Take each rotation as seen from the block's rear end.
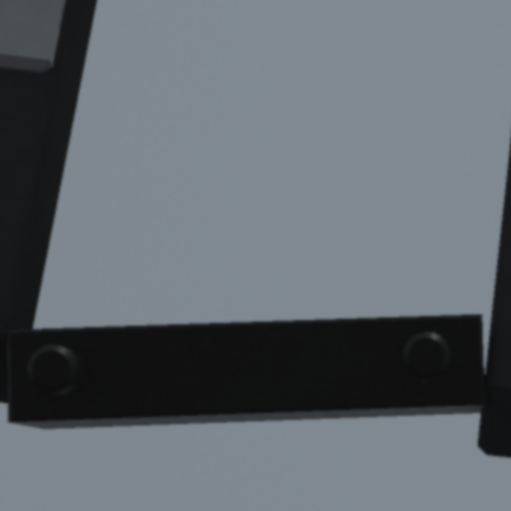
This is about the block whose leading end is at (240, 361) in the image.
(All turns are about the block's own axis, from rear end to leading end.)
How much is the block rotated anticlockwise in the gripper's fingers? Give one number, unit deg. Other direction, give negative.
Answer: -8
